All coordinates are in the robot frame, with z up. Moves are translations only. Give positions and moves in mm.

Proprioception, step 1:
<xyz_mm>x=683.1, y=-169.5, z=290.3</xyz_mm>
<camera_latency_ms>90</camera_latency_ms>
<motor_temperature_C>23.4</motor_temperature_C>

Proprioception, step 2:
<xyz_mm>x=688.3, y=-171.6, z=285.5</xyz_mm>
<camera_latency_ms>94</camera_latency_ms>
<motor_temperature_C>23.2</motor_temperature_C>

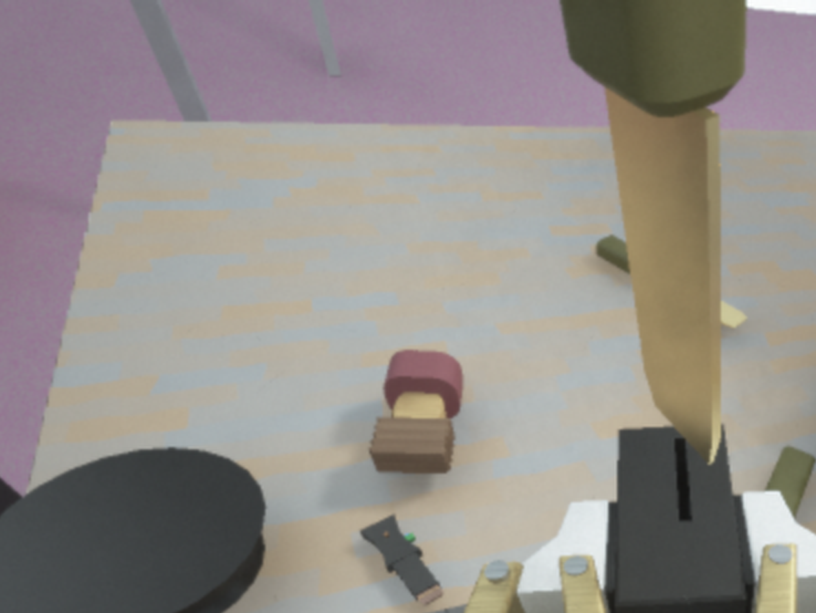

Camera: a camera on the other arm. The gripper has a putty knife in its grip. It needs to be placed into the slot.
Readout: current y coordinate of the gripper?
-171.6 mm
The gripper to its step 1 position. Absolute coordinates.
x=683.1, y=-169.5, z=290.3
